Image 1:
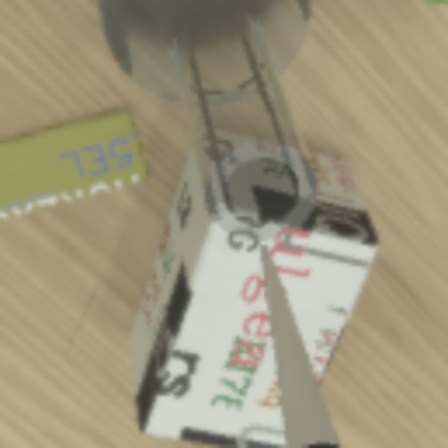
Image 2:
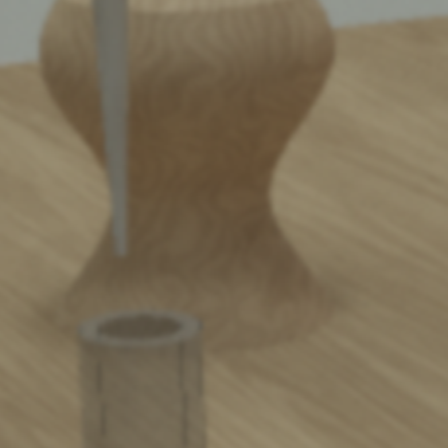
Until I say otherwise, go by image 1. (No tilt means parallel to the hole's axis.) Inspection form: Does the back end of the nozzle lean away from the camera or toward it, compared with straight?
The back end leans 2° toward the camera.
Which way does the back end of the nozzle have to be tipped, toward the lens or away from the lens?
Away from the lens
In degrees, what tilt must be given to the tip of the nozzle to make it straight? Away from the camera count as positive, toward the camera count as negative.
-2°
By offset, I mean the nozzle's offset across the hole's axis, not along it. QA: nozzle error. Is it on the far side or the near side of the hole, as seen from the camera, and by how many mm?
Far side, 2.7 mm
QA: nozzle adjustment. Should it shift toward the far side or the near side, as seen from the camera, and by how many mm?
Near side, 2.7 mm
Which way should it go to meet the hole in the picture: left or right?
Right
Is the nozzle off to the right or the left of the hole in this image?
The left
